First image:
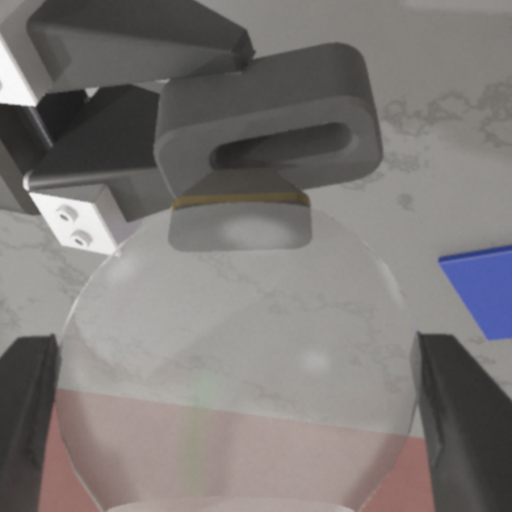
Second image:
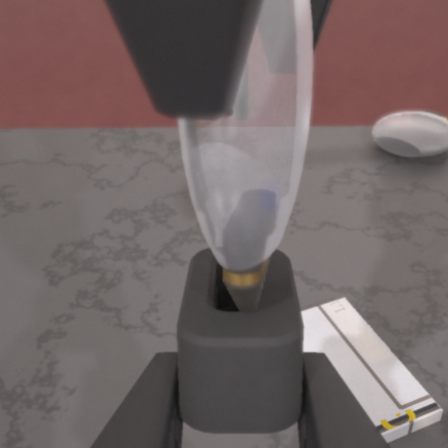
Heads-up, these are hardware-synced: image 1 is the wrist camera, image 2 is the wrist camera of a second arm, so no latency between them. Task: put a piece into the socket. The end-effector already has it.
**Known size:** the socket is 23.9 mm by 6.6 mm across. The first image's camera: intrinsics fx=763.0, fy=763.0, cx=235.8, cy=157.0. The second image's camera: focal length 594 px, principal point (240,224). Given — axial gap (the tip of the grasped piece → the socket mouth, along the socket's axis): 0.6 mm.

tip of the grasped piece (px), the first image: (242,174)
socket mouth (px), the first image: (283,150)
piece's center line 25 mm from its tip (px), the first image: (237,292)
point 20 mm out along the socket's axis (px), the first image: (289,240)
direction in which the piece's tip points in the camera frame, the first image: [0.03, -0.68, 0.73]
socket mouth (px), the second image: (233,278)
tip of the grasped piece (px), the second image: (251,294)
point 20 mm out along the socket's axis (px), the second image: (232,169)
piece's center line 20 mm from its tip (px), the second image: (251,178)
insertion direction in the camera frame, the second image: [0.00, 0.94, 0.33]
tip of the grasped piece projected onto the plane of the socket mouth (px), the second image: (251,298)
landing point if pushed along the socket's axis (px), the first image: (242,172)
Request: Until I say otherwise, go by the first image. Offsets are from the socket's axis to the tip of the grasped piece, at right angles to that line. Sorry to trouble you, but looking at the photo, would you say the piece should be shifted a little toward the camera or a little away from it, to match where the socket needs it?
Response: toward
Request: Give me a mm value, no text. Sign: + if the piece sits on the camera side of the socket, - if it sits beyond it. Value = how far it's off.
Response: -5
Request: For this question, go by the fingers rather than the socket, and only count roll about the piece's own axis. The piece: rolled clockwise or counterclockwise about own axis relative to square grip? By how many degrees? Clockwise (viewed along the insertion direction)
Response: counterclockwise, 5°
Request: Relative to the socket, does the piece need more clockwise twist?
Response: No.
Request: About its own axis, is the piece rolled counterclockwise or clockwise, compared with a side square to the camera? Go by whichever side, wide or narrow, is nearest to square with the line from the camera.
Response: counterclockwise
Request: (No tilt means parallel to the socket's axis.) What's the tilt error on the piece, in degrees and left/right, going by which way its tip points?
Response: 2° right
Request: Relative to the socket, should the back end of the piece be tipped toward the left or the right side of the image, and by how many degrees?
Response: Toward the right side, 2 degrees
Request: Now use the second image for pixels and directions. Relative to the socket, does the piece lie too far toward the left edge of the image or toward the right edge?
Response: It lies too far toward the right edge.
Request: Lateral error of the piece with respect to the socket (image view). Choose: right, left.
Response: Right
